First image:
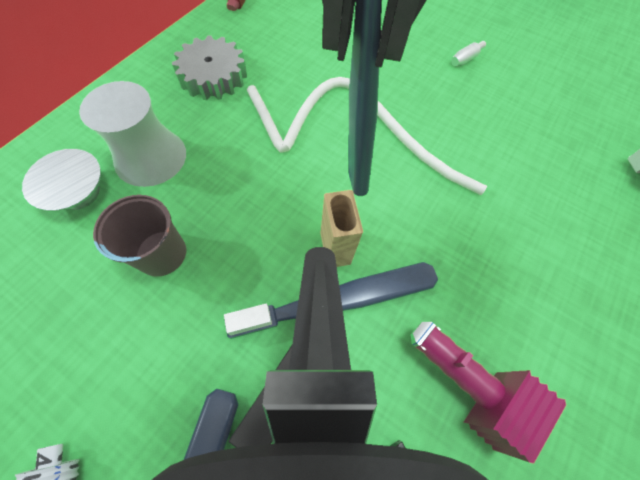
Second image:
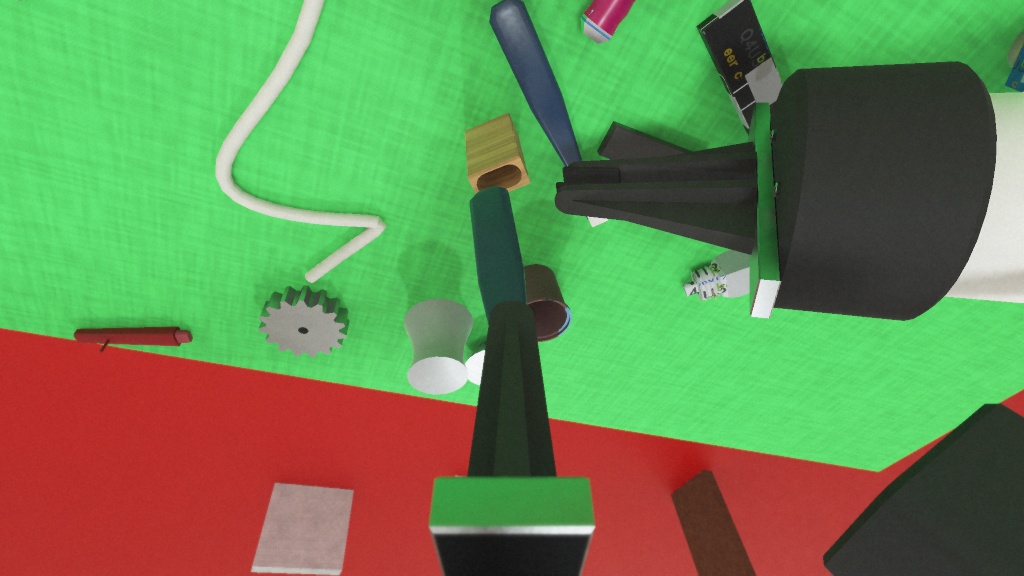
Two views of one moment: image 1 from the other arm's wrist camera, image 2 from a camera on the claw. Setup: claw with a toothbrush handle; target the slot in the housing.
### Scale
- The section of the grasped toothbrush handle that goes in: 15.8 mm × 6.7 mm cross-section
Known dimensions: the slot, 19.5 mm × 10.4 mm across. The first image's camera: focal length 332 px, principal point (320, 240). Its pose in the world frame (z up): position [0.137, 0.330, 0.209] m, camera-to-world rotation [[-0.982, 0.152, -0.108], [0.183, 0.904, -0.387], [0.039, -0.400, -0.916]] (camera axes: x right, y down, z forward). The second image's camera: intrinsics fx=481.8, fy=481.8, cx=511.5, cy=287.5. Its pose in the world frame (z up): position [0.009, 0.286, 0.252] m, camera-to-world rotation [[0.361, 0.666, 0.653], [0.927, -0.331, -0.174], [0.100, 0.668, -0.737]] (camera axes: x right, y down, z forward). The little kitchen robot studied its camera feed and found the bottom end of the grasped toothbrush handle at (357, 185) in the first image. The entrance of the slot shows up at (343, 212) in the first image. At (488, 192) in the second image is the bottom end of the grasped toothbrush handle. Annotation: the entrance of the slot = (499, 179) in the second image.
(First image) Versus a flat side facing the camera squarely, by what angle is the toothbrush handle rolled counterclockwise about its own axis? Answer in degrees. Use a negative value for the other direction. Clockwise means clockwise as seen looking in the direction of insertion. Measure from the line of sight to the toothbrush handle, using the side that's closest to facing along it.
15
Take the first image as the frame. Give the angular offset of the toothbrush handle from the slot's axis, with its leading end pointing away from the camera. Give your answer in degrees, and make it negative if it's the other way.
2
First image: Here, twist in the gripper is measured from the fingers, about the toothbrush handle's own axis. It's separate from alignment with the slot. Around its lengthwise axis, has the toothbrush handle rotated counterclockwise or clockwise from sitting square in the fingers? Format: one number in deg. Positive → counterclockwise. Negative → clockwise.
21
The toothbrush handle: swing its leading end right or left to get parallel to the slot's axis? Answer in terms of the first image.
left
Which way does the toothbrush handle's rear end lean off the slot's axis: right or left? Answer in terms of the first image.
left
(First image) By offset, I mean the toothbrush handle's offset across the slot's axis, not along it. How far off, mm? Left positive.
-3.5 mm
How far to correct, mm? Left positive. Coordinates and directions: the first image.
3.5 mm
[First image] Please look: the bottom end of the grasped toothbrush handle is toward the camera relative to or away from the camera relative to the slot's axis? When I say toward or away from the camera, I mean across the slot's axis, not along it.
away
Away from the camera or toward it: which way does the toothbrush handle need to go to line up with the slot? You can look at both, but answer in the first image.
toward
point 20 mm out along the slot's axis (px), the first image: (348, 189)
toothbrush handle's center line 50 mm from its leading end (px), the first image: (363, 91)
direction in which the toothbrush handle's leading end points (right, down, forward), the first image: [0.07, 0.39, 0.92]
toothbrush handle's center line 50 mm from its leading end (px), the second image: (503, 288)
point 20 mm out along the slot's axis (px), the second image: (503, 206)
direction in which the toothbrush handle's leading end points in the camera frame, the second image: [-0.13, -0.74, 0.66]
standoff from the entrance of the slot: 15.8 mm
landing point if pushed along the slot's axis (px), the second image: (485, 172)
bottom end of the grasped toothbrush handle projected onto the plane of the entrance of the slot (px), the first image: (353, 204)
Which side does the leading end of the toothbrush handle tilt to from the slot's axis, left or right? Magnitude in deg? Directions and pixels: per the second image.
left, 1°
